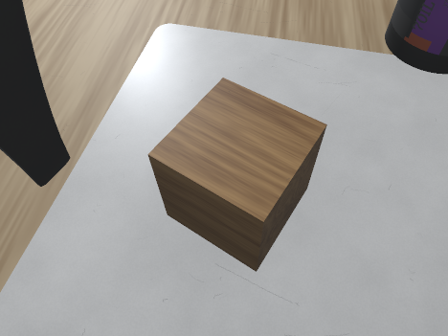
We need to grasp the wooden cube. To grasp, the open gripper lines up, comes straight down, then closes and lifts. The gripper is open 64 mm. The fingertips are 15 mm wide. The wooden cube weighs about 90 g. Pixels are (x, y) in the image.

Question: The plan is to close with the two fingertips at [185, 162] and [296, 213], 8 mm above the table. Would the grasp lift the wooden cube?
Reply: Yes.
